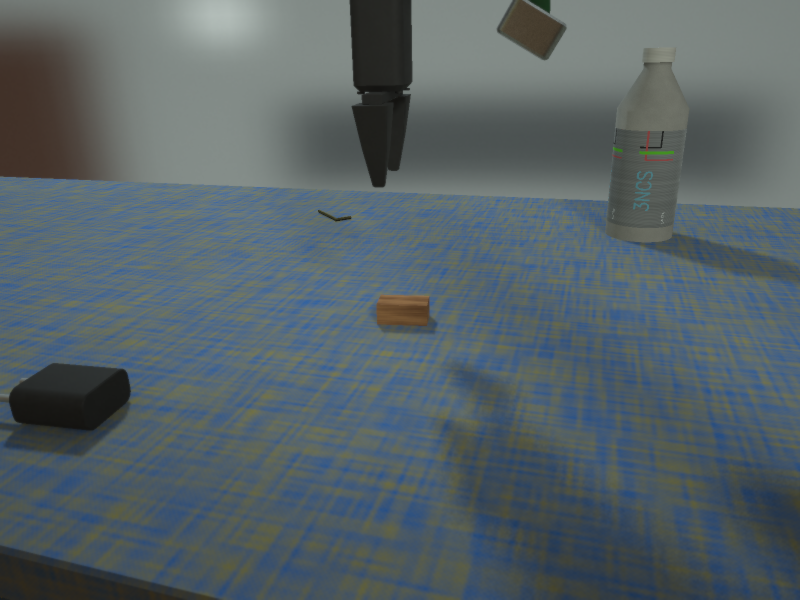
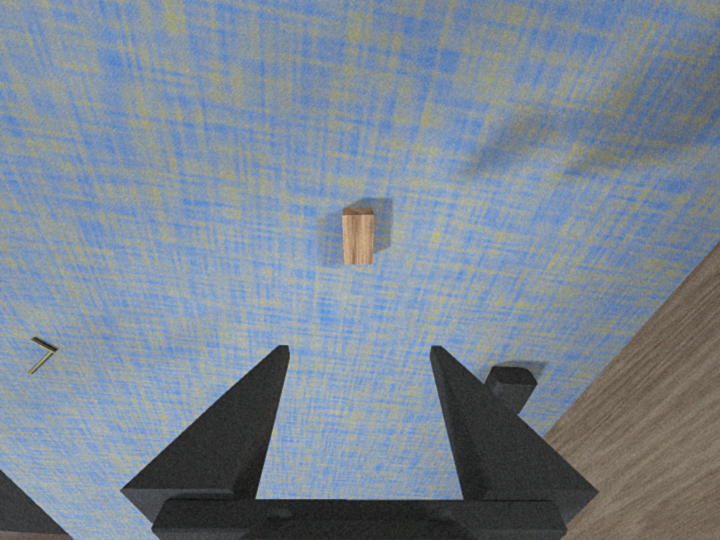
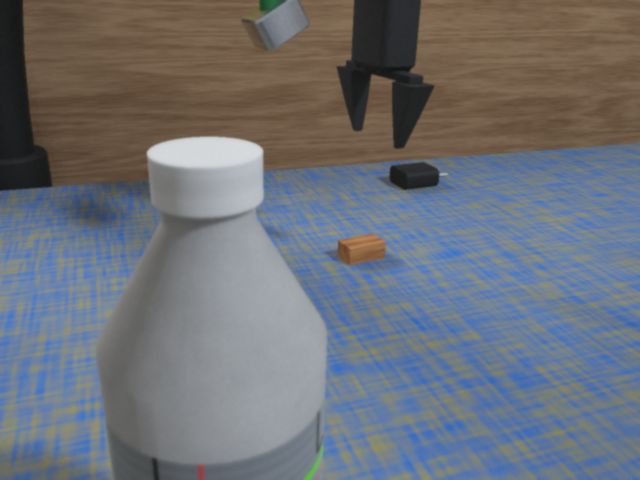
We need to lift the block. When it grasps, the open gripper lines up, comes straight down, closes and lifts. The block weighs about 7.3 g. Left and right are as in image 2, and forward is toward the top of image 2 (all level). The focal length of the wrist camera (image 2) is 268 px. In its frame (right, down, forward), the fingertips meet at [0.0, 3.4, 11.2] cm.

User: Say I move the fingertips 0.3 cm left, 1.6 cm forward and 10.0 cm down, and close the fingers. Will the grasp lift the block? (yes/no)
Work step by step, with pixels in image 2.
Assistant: Open fingertips: [314, 226] and [397, 227]
Their height above the table: 0.6 cm
Way in: clear.
The fingers overlap it by 0.9 cm from their tips.
Width at the pads: 2.0 cm
Once gripped, the pads press on it head-on.
Weight: about 7.3 g
Center of mass: [358, 236], 0.7 cm horizontally from the middle of where it's gripped
The pads can hold that.
Answer: yes

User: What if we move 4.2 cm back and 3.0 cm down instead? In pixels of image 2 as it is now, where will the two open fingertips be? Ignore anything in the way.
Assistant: [310, 362] and [409, 362]

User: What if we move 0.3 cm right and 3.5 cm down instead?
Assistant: [311, 299] and [421, 300]

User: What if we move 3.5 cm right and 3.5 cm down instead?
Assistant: [369, 300] and [480, 300]

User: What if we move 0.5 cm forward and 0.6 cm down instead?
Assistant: [290, 330] and [428, 331]
